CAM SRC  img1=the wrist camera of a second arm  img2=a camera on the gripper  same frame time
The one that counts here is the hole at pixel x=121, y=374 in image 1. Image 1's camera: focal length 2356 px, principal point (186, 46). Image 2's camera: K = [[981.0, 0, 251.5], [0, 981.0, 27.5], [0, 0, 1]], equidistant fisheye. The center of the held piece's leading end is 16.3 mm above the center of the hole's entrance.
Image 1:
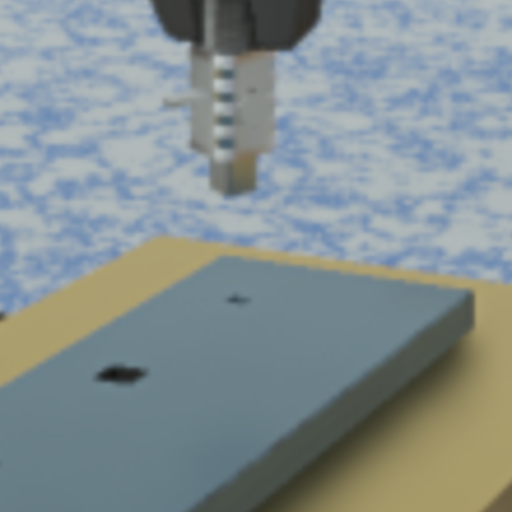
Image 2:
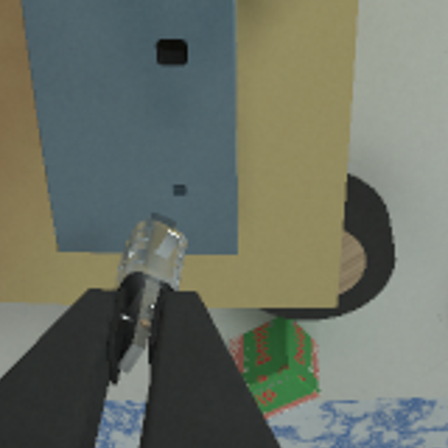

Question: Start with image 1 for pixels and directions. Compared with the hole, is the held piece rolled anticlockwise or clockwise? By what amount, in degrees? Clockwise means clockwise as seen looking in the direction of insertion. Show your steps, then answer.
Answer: Across its tip, its midline runs from (217, 193) to (248, 184)
Matched to the hole, that would run from (224, 195) to (241, 182)
So it's rolled about 28° clockwise
Answer: Clockwise, 28°
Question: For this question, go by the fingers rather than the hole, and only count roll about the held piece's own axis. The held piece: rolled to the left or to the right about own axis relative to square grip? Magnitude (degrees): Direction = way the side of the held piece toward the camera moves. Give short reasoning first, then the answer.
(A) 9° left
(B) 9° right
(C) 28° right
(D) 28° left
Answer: Across its tip, its midline runs from (217, 193) to (248, 184)
Square in the fingers, that would run from (224, 195) to (241, 182)
So it's rolled about 28° to the left
Answer: D
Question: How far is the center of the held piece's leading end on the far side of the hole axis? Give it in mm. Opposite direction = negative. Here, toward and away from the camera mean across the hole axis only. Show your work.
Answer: Image 1: tip at (233, 188), hole at (121, 374)
Image 2: tip at (160, 225), hole at (171, 52)
Let g be the gap along the axis, d the offset away from image 1's camera, and s the offset to the right in image 1
s ≈ 13.7 mm
In image 1 it looks 22.5 mm out along the axis: 0.94 g + 0.34 d - 0.01 s = 22.5
In image 2 it looks 1.8 mm across the axis (right is positive): 0.6 d - 0.8 s = 1.8
Solving: g = 16.4 mm, d = 21.3 mm
Answer: 21.3
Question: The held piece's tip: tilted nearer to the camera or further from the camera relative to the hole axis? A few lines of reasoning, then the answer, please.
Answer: If it were straight, the held piece would be seen about 74° from end-on
It's seen about 68° from end-on
Its back end leans 74 - 68 = 6° nearer to the camera, so its tip points further from the camera
Answer: Further
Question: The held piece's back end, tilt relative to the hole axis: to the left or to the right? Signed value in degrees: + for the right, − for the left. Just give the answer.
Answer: 0
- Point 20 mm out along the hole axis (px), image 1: (118, 209)
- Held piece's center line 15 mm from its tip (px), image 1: (232, 74)
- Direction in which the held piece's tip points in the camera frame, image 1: [0.01, 0.95, 0.32]
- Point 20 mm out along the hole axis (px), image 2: (162, 120)
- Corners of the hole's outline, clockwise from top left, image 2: (155, 39), (186, 39), (187, 65), (157, 65)
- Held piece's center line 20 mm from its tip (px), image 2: (143, 300)
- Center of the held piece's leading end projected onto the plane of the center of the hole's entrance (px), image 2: (166, 167)
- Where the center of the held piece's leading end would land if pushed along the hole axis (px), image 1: (234, 314)
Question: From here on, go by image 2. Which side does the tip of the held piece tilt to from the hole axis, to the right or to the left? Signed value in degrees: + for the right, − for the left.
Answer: 4
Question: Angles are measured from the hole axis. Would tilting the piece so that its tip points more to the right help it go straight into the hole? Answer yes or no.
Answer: no
